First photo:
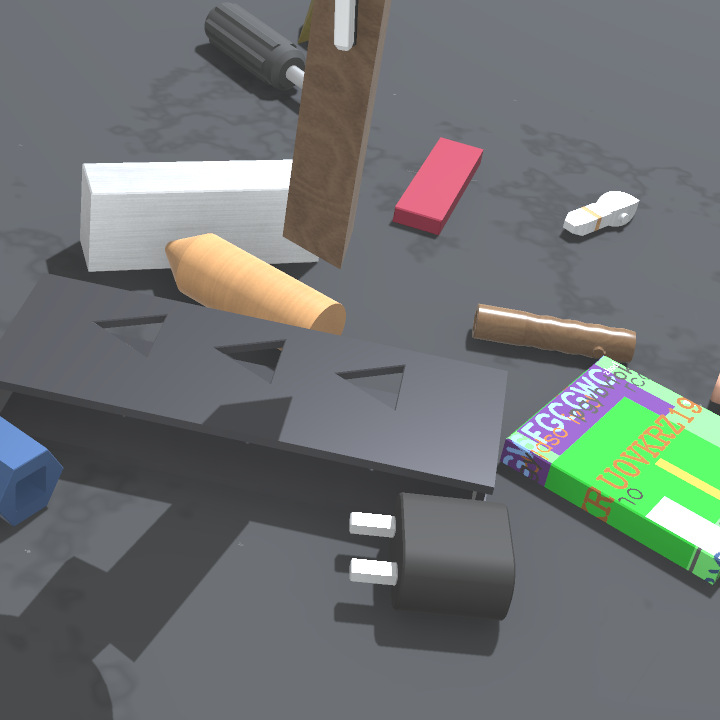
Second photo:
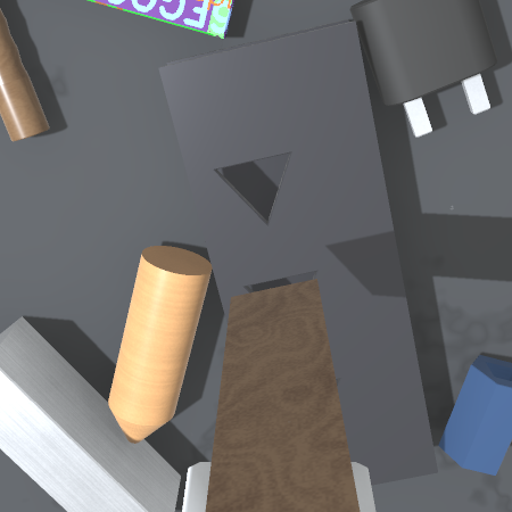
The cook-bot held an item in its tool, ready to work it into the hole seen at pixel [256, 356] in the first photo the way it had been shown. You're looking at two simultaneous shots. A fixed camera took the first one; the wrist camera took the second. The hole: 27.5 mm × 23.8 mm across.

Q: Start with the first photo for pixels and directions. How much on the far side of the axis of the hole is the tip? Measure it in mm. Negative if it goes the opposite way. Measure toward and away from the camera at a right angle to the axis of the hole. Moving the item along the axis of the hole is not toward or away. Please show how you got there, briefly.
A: The first photo: tip at (325, 245), hole at (256, 356)
The second photo: tip at (279, 310), hole at (285, 298)
Let g be the gap along the axis, d the offset away from the first photo's camera, and s the offset to the right in the first photo
s ≈ 18.5 mm
In the first photo it looks 40.8 mm out along the axis: 0.8 g + 0.6 d - 0.01 s = 40.8
In the second photo it looks -2.0 mm across the axis (right is positive): -0.96 d - 0.27 s = -2.0
Solving: g = 53.6 mm, d = -3.1 mm
Answer: -3.1

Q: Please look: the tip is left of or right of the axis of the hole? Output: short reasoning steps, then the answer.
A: Tip at (325, 245), hole at (256, 356)
Gap along the axis ≈ 53.6 mm
Pushed straight in, it lands at (306, 368)
Its miss has a component of 50.5 px right
Scale that way ≈ 2.73 px/mm
Offset = 50.5 / 2.73 = 18.5 mm
Answer: Right

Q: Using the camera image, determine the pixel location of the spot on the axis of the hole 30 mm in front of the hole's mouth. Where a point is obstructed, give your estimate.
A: (265, 289)

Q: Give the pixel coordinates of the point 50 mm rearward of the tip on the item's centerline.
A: (345, 114)

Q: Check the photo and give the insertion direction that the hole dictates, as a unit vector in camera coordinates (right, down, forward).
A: [-0.15, 0.79, 0.59]

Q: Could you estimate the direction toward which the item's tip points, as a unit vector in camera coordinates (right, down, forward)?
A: [-0.15, 0.79, 0.59]

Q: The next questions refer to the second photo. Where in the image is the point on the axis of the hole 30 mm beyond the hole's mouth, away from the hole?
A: (287, 332)

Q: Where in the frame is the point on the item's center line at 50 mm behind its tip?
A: (283, 397)

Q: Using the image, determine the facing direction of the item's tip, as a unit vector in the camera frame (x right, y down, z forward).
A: [0.00, -0.31, 0.95]

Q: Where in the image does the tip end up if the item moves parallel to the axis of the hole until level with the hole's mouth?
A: (277, 251)

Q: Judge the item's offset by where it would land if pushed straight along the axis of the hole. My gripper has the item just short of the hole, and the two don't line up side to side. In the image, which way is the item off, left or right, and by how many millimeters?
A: Left, 2.2 mm

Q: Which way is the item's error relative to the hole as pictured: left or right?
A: Left
